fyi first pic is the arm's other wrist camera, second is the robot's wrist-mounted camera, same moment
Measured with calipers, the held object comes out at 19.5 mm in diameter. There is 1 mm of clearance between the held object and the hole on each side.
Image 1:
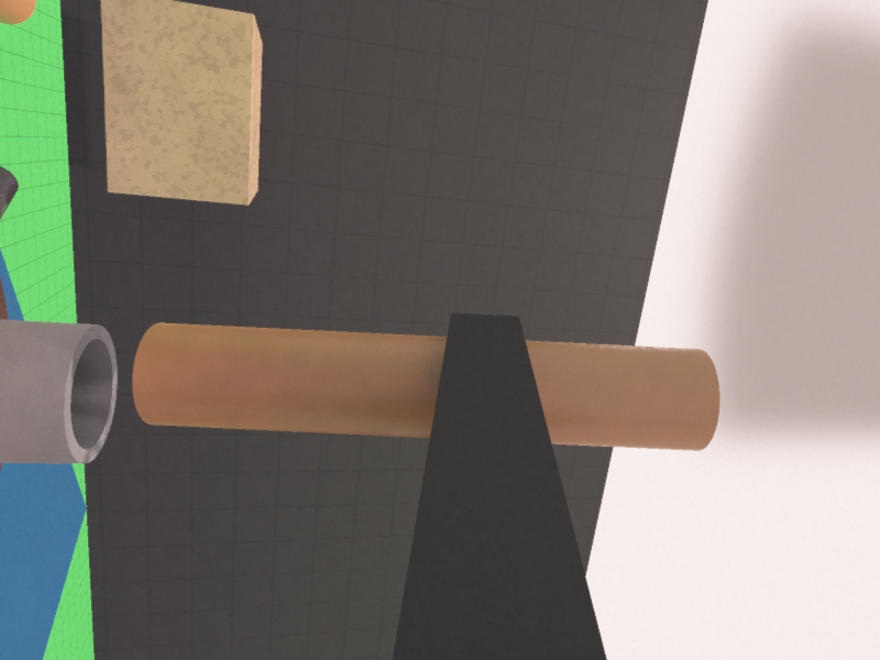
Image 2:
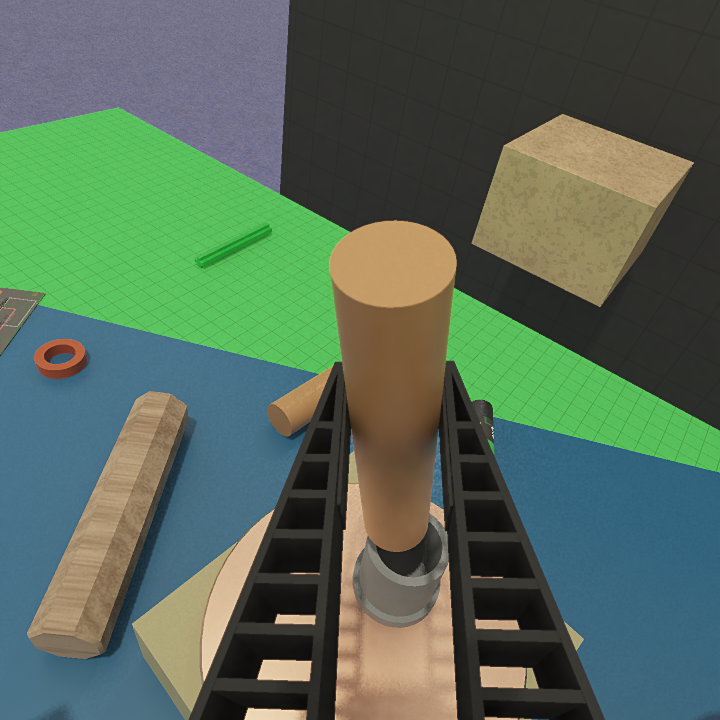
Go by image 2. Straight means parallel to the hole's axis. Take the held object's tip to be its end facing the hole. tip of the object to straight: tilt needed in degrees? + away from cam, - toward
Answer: -8.4°

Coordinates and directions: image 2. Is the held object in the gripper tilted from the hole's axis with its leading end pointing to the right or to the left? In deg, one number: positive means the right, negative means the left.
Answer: 6.2

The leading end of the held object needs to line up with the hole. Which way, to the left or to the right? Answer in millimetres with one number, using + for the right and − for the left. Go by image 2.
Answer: 6

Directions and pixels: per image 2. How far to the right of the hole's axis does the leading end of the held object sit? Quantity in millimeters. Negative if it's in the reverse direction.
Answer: -6
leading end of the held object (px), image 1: (158, 373)
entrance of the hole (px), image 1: (93, 393)
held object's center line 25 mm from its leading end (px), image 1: (287, 379)
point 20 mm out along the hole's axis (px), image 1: (201, 397)
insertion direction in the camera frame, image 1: [-0.98, -0.06, -0.18]
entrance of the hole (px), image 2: (409, 543)
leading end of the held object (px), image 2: (396, 519)
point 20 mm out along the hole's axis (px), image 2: (419, 513)
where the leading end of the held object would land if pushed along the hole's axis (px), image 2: (390, 538)
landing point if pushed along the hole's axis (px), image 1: (87, 370)

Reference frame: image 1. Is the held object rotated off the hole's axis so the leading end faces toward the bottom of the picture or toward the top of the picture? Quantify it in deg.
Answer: 0.6 degrees up
